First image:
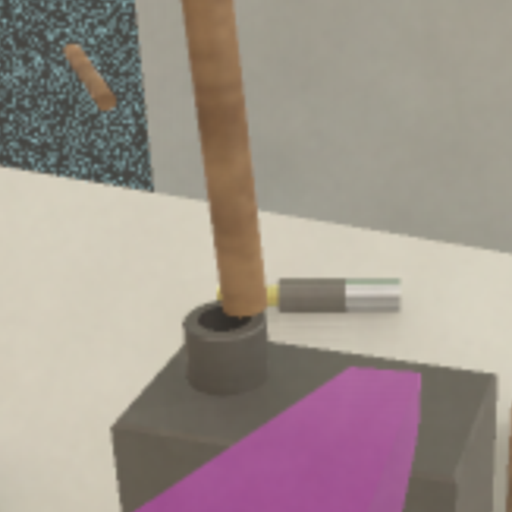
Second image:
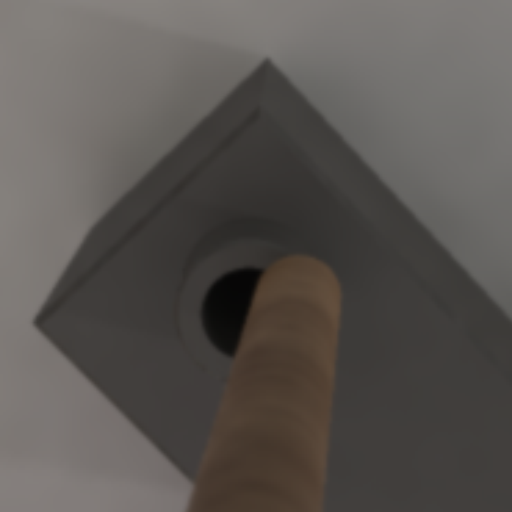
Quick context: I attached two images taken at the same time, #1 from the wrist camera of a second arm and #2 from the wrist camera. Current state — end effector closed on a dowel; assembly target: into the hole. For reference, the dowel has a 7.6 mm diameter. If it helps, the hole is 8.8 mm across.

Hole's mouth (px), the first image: (224, 318)
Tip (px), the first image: (245, 305)
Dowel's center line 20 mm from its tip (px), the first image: (231, 197)
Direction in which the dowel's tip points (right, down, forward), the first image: [0.02, 0.89, 0.46]
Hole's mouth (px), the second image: (249, 314)
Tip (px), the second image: (298, 296)
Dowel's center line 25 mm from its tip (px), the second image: (283, 373)
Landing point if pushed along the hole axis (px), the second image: (298, 295)
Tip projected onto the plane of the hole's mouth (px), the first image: (245, 307)
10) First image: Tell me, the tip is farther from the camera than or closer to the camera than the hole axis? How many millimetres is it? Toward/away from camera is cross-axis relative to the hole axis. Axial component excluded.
3 mm farther
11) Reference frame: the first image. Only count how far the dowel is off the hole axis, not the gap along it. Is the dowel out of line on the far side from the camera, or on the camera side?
On the far side from the camera, 3 mm.
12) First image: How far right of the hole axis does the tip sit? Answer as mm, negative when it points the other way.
4
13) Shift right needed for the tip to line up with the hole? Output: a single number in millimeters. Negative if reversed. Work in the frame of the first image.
-4
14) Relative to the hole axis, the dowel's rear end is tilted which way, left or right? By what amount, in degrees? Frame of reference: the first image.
2.9 degrees left
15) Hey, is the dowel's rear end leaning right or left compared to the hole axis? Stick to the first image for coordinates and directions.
Left
